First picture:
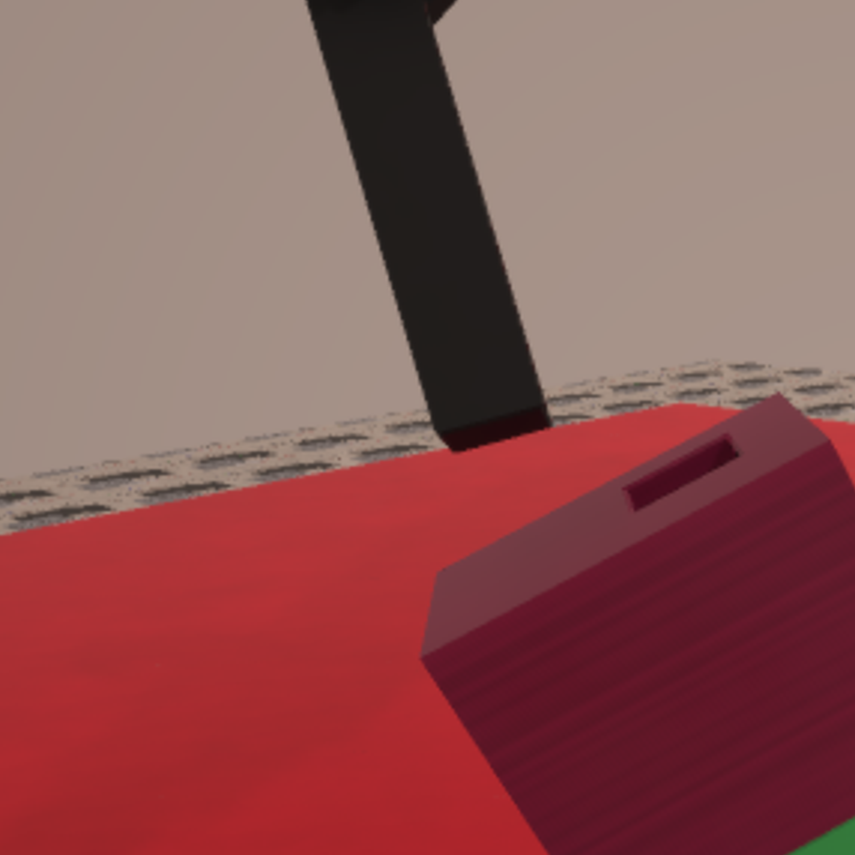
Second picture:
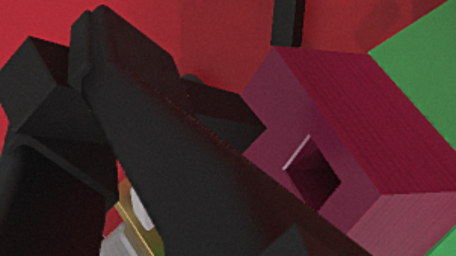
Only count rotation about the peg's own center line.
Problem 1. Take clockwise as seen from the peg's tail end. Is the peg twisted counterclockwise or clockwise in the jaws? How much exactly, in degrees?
counterclockwise, 3°
